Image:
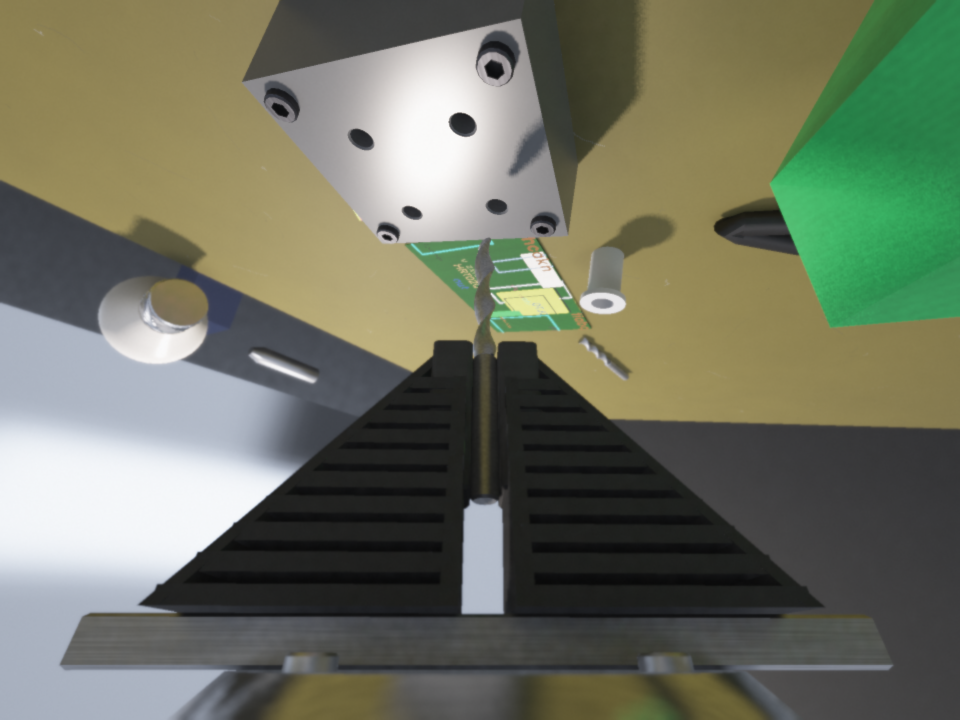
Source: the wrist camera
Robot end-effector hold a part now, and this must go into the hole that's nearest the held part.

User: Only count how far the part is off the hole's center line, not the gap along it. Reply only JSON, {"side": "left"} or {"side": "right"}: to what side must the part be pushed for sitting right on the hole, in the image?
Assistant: {"side": "right"}
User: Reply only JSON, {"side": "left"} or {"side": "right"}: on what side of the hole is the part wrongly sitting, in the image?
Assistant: {"side": "left"}
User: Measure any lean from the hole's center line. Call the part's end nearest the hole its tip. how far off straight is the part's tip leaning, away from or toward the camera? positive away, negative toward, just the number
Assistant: +19°
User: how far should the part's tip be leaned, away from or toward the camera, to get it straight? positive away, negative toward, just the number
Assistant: -19°
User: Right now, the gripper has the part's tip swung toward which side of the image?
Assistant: Left
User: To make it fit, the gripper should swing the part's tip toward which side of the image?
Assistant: Right
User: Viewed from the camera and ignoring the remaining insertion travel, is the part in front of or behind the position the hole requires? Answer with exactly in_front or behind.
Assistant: in_front
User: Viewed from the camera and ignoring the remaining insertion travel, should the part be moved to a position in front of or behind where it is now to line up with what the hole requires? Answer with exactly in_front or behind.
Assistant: behind
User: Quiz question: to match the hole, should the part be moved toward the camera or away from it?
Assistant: Away from it
